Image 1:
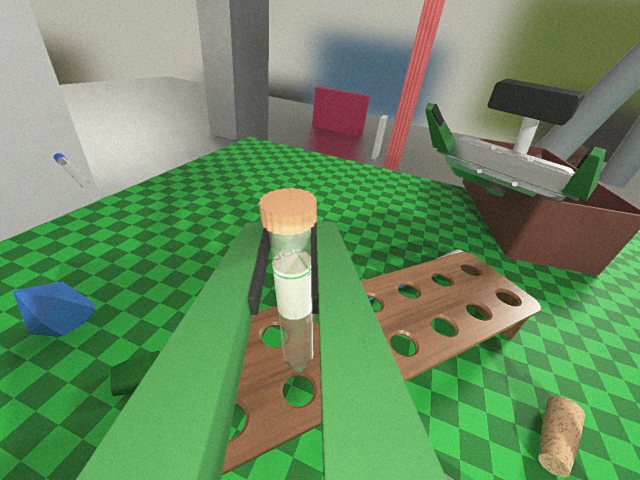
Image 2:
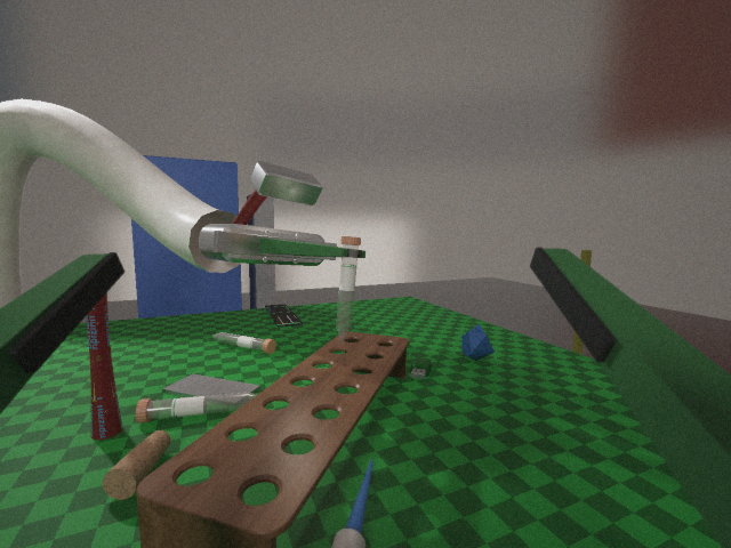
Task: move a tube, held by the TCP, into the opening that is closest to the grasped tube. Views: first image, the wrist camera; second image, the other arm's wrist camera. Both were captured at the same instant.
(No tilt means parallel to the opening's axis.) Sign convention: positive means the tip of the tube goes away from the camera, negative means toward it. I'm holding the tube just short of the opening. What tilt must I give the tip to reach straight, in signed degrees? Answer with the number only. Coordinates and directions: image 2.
4
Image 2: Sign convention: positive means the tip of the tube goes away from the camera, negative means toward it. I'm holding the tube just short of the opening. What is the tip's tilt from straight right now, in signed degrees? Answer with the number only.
-4
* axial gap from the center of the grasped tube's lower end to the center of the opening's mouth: 8.5 mm
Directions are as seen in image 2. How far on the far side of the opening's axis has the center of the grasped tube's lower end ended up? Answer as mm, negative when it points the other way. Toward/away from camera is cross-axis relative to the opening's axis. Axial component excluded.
-2.8
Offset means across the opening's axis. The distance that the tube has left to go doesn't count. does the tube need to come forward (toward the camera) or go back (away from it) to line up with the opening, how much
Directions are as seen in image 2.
back, 2.8 mm
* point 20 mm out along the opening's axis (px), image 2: (338, 326)
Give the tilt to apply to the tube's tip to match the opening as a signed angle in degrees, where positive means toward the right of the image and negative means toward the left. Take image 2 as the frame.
+5°
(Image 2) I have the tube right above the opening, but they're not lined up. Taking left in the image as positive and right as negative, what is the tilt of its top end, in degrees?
-5°
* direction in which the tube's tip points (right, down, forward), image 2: [-0.09, 0.99, 0.05]
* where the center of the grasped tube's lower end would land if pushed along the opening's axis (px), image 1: (298, 379)
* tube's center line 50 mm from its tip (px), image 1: (293, 286)
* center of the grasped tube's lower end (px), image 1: (299, 369)
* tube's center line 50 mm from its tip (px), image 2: (347, 278)
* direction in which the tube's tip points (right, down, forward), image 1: [0.00, 0.81, 0.58]
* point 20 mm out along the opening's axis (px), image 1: (301, 362)
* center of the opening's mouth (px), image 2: (338, 350)
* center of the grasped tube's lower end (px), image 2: (342, 341)
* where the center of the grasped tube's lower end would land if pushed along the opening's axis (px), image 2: (342, 351)
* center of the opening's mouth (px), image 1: (298, 388)
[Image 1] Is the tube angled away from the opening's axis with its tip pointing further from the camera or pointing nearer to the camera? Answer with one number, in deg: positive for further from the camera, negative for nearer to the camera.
+1
